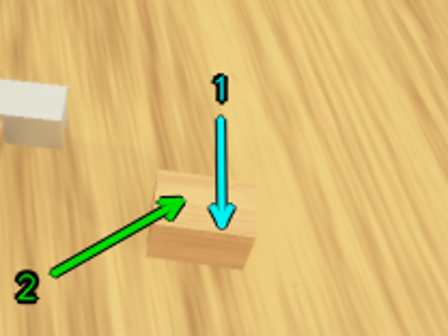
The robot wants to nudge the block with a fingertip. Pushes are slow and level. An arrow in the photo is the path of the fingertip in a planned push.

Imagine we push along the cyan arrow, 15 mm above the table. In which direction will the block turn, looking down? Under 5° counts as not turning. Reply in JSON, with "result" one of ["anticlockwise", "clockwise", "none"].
{"result": "clockwise"}
